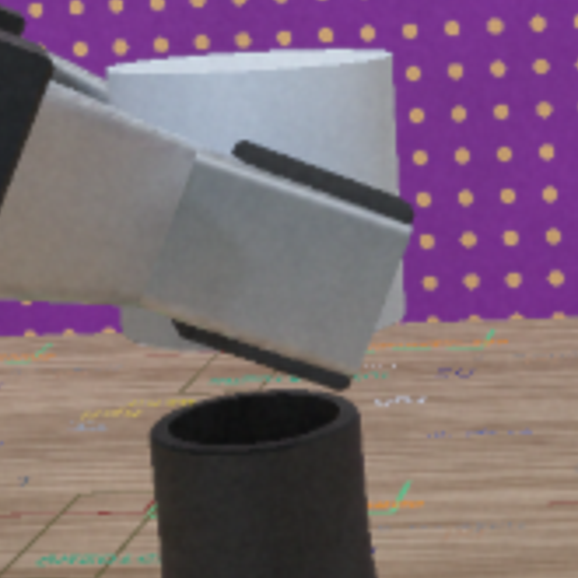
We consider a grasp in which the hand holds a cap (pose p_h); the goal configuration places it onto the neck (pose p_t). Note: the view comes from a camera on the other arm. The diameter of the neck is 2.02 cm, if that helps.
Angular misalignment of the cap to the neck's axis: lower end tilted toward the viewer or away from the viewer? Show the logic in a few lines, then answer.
If it were straight, the cap would be seen about 76° from end-on
It's seen about 79° from end-on
Its upper end leans 79 - 76 = 3° away from the viewer, so its lower end points toward the viewer
=> toward
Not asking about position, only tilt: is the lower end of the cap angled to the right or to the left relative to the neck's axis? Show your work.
Lower end at (264, 323)
20 mm back along its center line: (252, 105)
If it were straight, that would be at (244, 107)
The difference has a component of 7.5 px to the right
At about 11.15 px/mm, that's 7.5 / 11.15 = 0.7 mm
Its upper end leans asin(0.7 / 20) = 2° that way, so its lower end points to the left
=> left
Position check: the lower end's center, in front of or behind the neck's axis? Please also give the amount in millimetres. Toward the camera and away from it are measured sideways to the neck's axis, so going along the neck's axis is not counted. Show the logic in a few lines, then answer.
Lower end at (264, 323), neck at (254, 418)
Gap along the axis ≈ 11.2 mm
Pushed straight on, it lands at (275, 441)
Its miss has a component of 25.6 px toward the viewer
Scale that way ≈ 3.09 px/mm
Offset = 25.6 / 3.09 = 8.3 mm
=> in front, 8.3 mm
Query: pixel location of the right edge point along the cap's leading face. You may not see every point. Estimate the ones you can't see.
(403, 314)
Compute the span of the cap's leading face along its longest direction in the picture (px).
282 px
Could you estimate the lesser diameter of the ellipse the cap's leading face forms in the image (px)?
52 px
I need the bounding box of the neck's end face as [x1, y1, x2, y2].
[153, 389, 355, 450]
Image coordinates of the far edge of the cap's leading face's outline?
(261, 299)
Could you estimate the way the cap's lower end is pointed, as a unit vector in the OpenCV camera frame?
[0.05, 1.00, 0.08]
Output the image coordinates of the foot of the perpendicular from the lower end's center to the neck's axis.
(243, 304)
